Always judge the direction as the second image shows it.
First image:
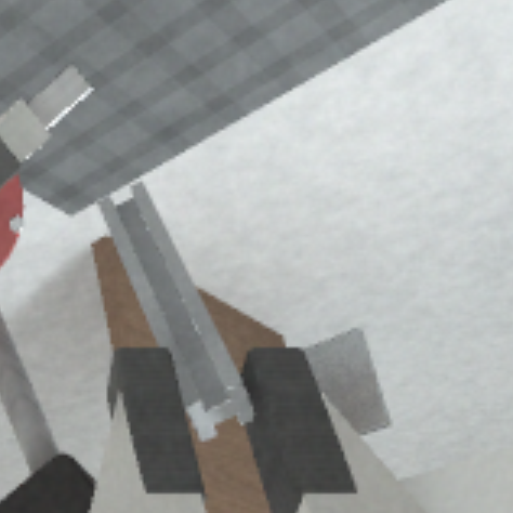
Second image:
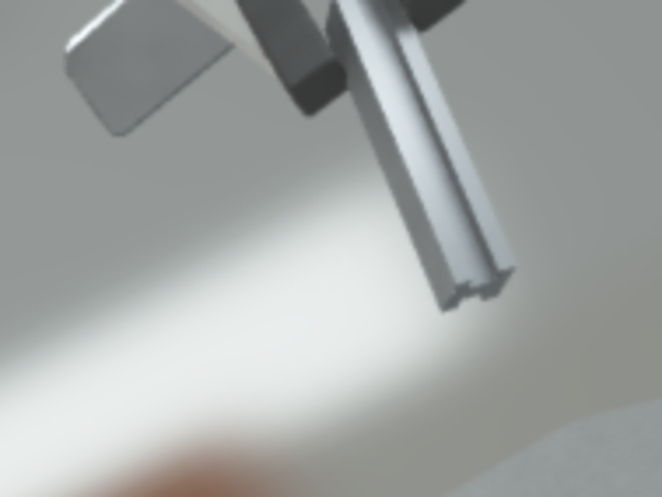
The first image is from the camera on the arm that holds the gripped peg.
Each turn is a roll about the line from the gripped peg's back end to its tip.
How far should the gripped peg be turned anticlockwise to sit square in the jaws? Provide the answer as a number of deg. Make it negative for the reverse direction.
27
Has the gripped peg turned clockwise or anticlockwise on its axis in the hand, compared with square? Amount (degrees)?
Clockwise, 27°
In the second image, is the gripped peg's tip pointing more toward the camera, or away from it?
Toward
